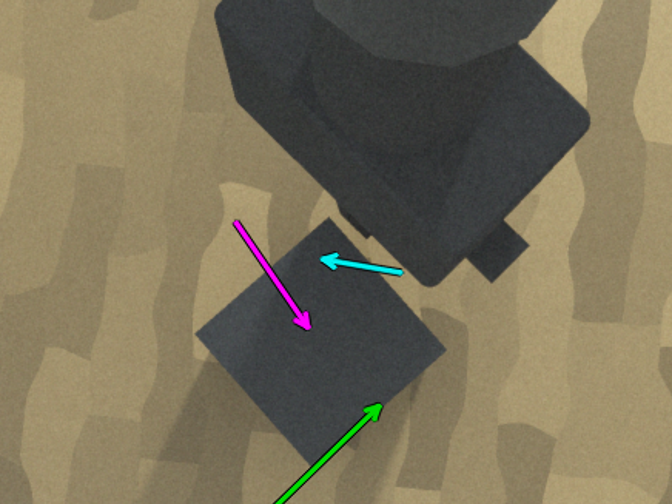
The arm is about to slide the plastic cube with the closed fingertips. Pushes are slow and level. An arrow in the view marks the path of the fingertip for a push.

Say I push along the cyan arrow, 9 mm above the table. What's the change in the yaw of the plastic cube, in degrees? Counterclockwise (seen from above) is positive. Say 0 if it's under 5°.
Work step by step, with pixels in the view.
The push goes from [400, 272] to [323, 259].
In the view, it goes mostly left.
The center of mass is at [320, 348].
The push's line passes above the center of mass.
Pushing left, above the center of mass, turns it counterclockwise.
Answer: 23
